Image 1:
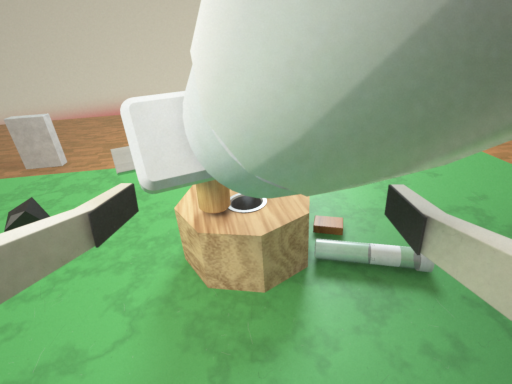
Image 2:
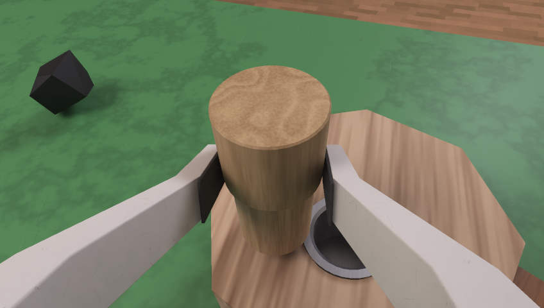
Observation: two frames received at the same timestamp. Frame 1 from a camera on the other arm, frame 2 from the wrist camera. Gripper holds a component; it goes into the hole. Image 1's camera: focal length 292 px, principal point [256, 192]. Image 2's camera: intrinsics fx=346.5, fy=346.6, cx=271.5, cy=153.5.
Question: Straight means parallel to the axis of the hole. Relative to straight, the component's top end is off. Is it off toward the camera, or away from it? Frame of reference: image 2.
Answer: toward
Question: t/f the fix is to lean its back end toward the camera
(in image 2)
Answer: false
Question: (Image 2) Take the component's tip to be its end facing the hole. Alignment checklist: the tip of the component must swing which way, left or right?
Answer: right
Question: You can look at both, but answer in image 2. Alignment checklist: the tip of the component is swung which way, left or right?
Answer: left
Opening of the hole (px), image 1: [246, 201]
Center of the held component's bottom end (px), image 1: [215, 206]
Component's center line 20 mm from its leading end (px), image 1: [213, 186]
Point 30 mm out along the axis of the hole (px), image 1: [243, 171]
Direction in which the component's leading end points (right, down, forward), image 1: [0.02, 0.88, 0.47]
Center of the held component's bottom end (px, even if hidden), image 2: [275, 224]
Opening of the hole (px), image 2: [348, 232]
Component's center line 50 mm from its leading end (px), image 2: [271, 143]
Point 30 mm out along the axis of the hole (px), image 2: [358, 189]
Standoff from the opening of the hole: 3 mm
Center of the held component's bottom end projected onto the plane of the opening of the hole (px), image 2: [275, 228]
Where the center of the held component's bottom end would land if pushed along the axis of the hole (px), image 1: [215, 209]
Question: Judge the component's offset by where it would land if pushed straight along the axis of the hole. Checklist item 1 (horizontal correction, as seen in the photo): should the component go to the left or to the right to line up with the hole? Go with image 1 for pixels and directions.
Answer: Right
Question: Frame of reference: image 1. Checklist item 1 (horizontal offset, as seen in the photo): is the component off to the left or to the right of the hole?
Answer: Left
